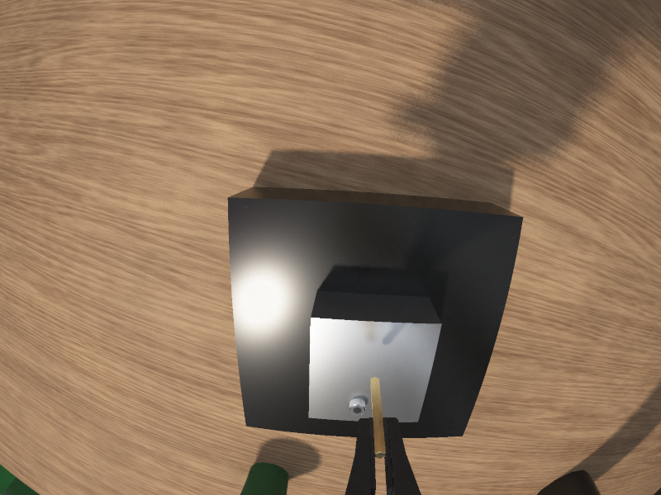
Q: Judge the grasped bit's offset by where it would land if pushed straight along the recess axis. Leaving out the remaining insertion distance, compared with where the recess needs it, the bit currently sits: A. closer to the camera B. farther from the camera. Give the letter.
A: A

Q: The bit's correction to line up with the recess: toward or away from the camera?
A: Away

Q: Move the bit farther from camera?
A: Yes

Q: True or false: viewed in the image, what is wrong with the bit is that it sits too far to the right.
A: True
